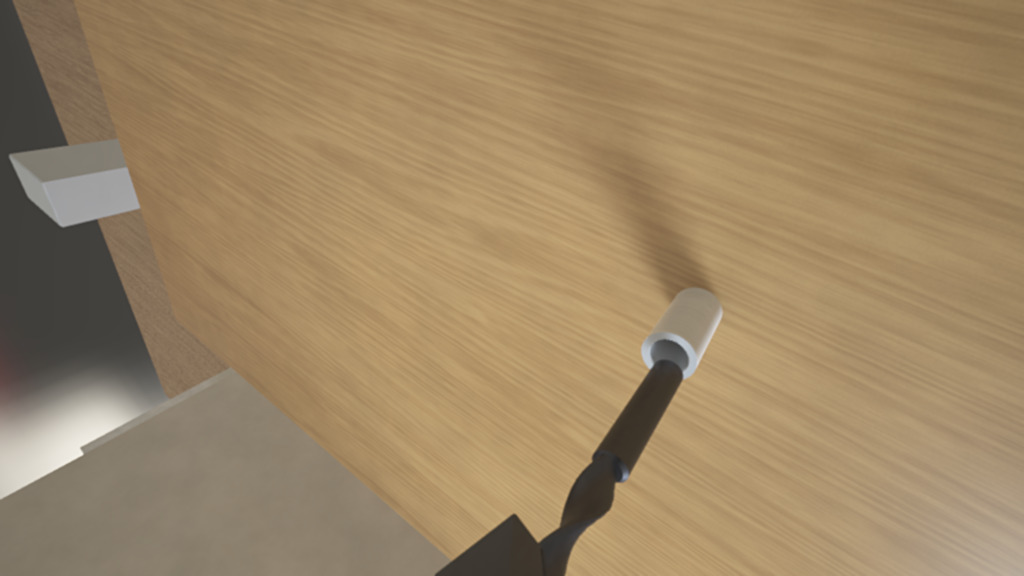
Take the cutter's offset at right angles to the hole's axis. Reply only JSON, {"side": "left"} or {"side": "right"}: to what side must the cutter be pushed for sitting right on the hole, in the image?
{"side": "left"}

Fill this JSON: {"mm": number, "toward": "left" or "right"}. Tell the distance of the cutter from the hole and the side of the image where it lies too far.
{"mm": 2.5, "toward": "right"}

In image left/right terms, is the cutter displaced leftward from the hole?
No

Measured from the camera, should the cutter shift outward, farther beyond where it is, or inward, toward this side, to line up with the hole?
Inward

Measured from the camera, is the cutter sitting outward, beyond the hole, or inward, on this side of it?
Outward
